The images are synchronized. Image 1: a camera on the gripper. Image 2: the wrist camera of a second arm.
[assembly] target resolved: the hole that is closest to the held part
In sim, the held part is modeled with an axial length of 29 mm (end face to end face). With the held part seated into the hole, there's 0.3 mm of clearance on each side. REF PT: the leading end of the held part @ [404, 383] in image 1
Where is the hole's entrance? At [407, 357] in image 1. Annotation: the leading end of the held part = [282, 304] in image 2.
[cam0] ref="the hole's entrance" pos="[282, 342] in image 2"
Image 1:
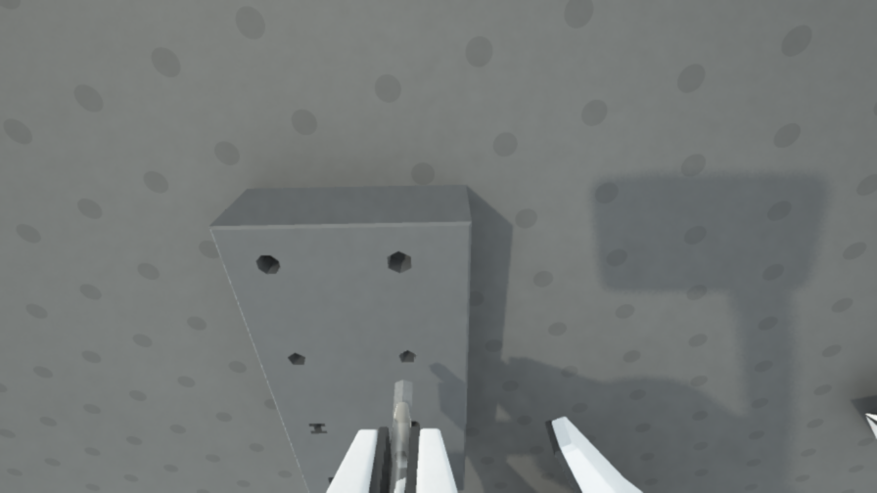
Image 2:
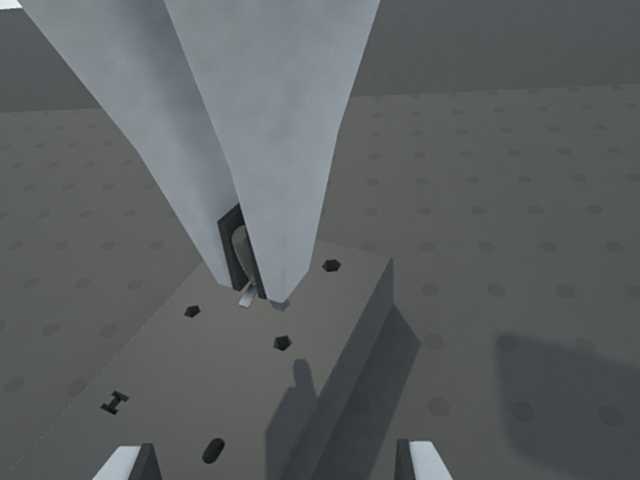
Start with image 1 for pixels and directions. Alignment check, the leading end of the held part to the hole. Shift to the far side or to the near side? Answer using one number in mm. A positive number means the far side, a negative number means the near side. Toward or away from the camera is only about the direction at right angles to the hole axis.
3.2

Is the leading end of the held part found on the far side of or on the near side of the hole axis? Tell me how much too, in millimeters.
near side, 3.2 mm

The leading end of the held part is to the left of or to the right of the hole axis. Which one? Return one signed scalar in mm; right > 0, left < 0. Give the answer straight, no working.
-0.3

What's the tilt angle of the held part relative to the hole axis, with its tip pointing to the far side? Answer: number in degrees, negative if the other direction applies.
-14

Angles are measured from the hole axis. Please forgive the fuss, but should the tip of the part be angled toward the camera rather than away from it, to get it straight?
No

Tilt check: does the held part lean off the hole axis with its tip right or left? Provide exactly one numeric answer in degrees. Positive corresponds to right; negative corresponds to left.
-2
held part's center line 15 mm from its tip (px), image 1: [400, 454]
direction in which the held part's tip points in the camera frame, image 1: [-0.01, -0.73, 0.68]
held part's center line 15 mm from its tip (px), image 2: [262, 271]
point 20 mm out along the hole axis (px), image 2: [267, 287]
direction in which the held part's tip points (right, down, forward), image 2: [0.20, 0.57, 0.80]
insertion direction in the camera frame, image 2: [0.10, 0.75, 0.66]
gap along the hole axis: 10.9 mm
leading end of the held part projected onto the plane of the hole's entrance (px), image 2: [288, 333]
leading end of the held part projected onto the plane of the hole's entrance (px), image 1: [407, 348]

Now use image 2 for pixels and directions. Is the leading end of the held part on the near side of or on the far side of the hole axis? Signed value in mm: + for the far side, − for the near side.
2.4
